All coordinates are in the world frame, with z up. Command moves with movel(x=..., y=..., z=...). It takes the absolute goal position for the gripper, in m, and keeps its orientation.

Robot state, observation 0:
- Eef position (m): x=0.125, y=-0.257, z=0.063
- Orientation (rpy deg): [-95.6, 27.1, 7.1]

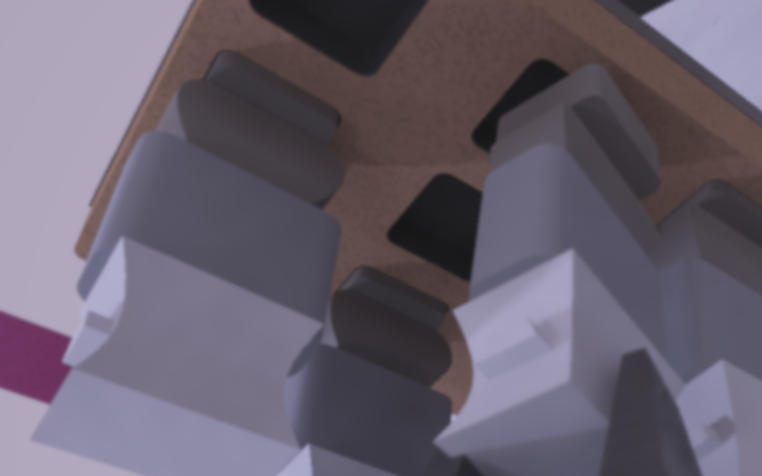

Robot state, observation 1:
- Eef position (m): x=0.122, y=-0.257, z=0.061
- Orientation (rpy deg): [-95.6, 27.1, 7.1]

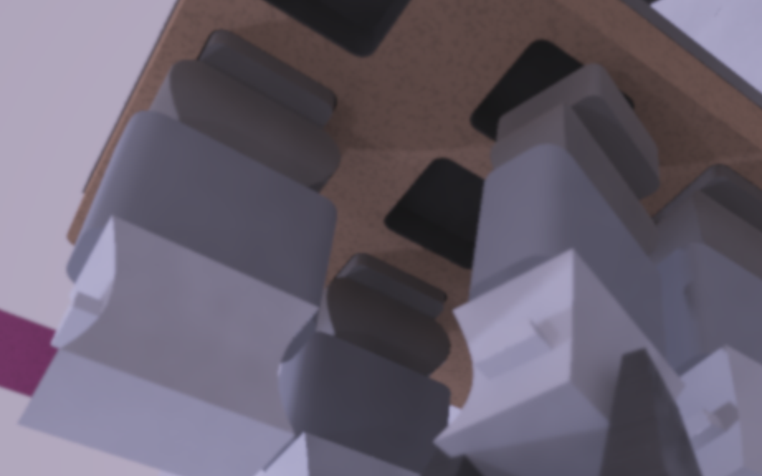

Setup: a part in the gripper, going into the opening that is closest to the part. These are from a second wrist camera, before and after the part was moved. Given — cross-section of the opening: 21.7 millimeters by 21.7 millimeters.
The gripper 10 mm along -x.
movel(x=0.112, y=-0.257, z=0.061)
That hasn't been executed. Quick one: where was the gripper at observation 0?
x=0.125, y=-0.257, z=0.063
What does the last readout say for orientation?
[-95.6, 27.1, 7.1]
